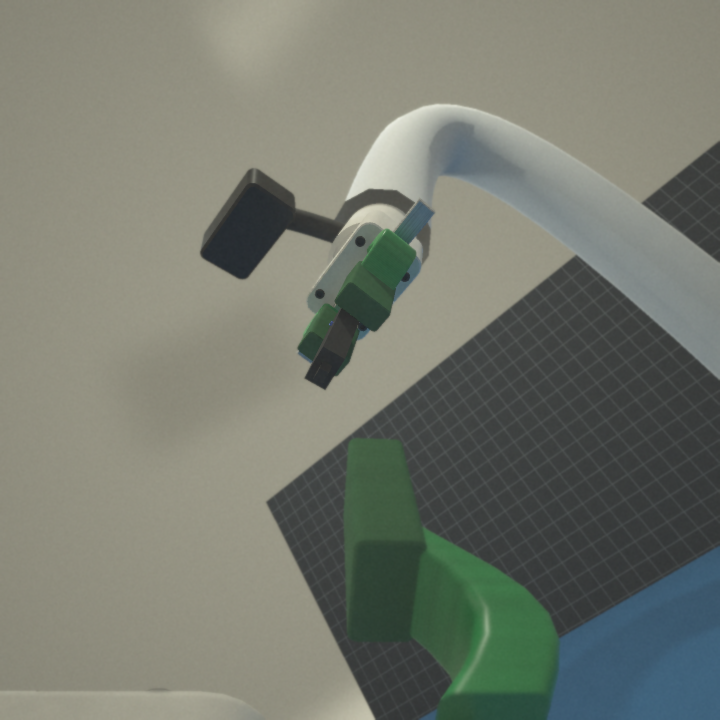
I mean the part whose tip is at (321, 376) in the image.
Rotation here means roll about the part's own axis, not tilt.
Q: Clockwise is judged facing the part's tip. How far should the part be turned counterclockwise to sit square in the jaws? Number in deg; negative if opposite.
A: -7.7
